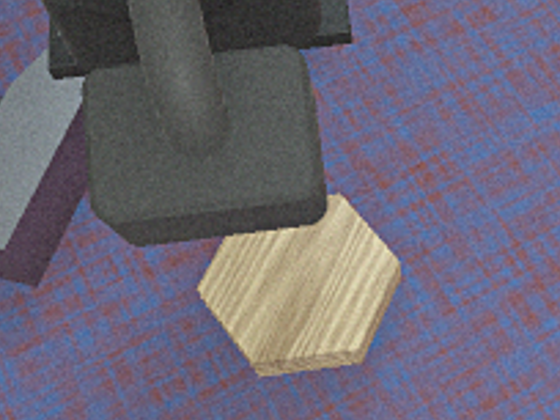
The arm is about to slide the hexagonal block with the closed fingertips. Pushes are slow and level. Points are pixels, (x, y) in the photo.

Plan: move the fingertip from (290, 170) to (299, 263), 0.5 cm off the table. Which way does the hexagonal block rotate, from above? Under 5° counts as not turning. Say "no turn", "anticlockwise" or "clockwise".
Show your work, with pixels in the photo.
In the photo, it goes mostly down.
The center of mass is at (301, 283).
The push's line passes through the center of mass.
Pushing down, through the center of mass, slides it with almost no turn.
Answer: no turn
